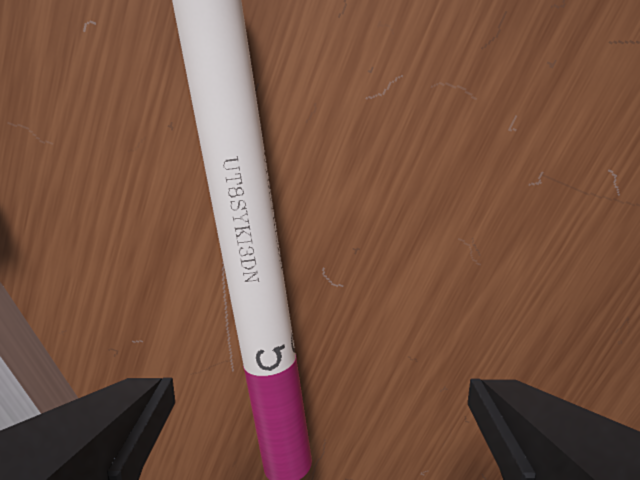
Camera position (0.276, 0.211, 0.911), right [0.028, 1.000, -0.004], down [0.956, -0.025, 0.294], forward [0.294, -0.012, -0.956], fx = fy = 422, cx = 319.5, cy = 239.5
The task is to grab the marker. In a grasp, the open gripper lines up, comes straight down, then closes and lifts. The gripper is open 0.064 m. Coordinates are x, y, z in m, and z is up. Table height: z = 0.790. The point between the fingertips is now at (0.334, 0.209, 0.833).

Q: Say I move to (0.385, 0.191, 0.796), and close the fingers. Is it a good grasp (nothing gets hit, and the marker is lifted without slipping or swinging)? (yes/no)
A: yes
